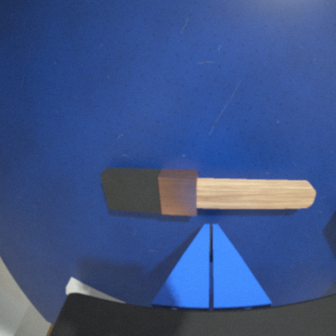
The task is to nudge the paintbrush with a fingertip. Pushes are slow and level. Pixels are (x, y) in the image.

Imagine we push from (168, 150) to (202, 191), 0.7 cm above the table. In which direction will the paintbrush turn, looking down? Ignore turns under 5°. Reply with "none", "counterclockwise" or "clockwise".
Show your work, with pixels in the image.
In the image, it goes mostly down.
The center of mass is at (198, 193).
The push's line passes through the center of mass.
Pushing down, through the center of mass, slides it with almost no turn.
Answer: none
